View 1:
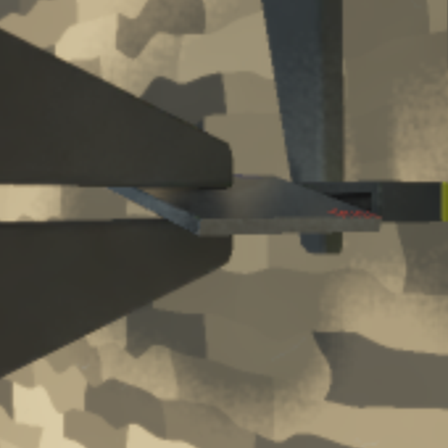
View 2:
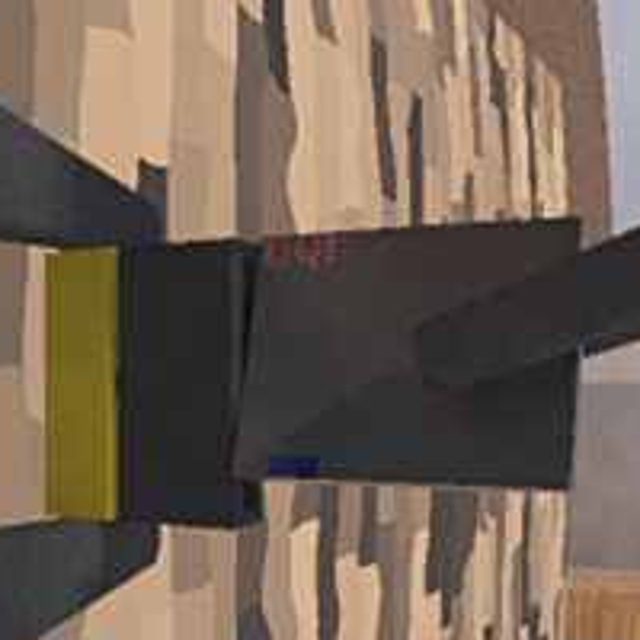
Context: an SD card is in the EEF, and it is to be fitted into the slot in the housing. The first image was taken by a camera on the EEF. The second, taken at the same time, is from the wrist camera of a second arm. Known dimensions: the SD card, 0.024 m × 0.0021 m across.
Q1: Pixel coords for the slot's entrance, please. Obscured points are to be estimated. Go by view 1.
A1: (312,201)
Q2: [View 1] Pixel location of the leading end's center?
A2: (324,201)
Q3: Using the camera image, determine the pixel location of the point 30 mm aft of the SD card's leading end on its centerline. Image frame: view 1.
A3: (157,200)
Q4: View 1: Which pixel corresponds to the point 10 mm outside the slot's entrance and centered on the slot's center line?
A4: (262,201)
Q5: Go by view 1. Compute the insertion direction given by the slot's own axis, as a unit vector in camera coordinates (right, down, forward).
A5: [0.79, 0.00, 0.61]
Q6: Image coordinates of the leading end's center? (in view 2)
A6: (251,355)
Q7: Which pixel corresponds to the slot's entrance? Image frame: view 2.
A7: (250,384)
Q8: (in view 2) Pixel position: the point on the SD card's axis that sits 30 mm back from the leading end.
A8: (558,351)
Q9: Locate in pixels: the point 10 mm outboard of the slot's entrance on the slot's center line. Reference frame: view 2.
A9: (345,384)
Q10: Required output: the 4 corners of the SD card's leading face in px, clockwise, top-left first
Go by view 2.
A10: (261,236), (270,244), (240,480), (230,476)
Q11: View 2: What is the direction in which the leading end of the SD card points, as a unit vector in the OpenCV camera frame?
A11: [-0.82, 0.00, 0.57]
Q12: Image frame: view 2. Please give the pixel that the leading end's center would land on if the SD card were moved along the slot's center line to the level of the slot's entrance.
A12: (250,355)
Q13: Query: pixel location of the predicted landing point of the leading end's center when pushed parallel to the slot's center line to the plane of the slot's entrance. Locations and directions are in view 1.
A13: (325,201)
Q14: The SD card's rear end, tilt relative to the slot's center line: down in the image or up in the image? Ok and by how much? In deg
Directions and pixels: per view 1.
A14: 0°
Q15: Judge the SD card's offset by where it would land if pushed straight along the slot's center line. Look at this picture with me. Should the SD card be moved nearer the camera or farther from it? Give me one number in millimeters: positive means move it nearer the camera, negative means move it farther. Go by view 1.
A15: -2.7 mm
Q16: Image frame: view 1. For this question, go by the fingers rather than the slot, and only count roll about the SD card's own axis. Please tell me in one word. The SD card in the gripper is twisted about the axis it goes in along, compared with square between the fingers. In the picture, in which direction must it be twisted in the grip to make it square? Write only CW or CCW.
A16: CCW
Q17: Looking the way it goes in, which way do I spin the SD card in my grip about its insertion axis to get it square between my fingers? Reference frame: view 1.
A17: Counterclockwise
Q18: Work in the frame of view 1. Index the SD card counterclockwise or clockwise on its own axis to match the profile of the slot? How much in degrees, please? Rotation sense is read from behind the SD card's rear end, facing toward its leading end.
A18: Counterclockwise, 15°
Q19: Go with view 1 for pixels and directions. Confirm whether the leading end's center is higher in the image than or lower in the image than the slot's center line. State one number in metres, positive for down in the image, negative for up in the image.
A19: 0.0000
